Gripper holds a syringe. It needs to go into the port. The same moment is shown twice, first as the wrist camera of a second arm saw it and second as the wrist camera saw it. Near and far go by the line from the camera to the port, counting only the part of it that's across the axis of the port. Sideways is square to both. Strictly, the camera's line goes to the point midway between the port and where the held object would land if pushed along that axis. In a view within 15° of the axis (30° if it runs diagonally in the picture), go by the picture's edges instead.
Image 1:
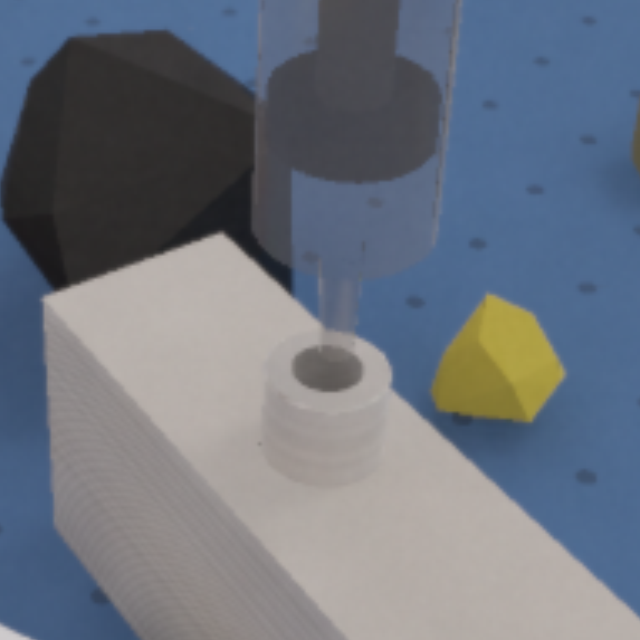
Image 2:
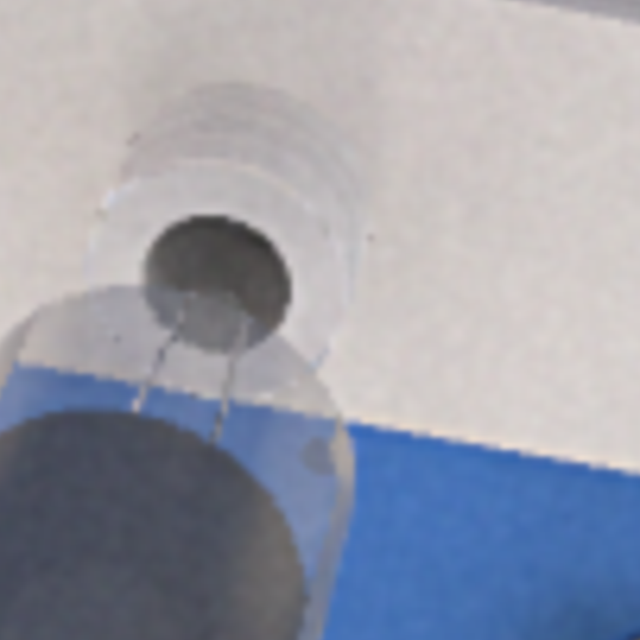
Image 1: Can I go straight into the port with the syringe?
Yes. It's lined up and straight, so guide it straight in.
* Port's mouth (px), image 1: [327, 368]
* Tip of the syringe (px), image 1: [335, 351]
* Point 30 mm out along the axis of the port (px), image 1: [339, 172]
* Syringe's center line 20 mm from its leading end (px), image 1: [344, 223]
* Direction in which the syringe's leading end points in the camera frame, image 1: [0.03, 0.82, 0.58]
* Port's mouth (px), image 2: [216, 284]
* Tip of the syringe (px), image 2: [214, 320]
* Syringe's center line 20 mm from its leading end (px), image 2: [158, 469]
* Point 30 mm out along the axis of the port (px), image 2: [132, 514]
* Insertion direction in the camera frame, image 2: [0.00, -0.57, 0.82]
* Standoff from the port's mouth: 2.1 mm
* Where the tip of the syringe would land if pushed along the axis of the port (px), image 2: [219, 306]
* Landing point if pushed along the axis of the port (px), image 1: [335, 363]
